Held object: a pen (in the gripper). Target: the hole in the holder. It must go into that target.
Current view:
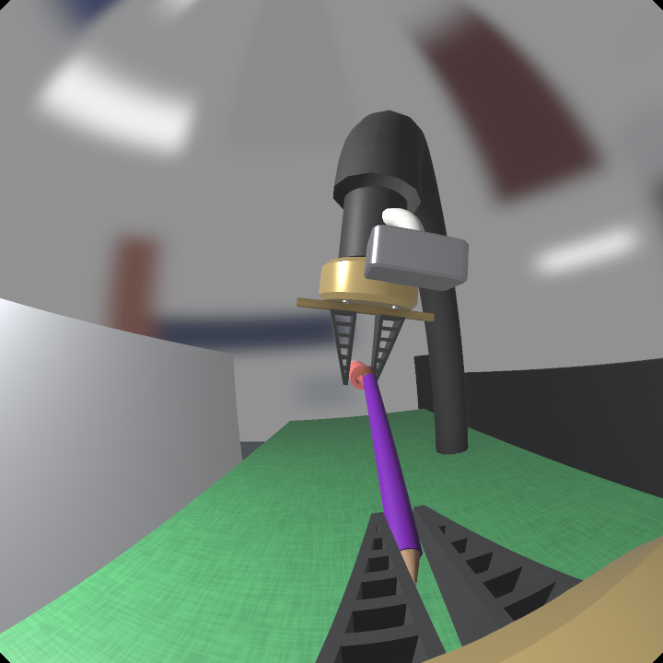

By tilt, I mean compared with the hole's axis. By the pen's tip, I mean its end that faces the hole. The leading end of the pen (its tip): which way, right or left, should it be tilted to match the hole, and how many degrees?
Left, 4°
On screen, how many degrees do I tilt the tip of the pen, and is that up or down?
14°, down
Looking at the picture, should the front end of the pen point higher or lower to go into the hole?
lower
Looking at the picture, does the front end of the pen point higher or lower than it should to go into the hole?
higher
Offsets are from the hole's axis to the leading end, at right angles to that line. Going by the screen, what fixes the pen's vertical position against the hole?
Bring it lower
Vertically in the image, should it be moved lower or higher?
Lower
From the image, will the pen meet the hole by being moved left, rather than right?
Yes
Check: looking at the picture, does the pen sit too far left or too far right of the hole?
Too far right
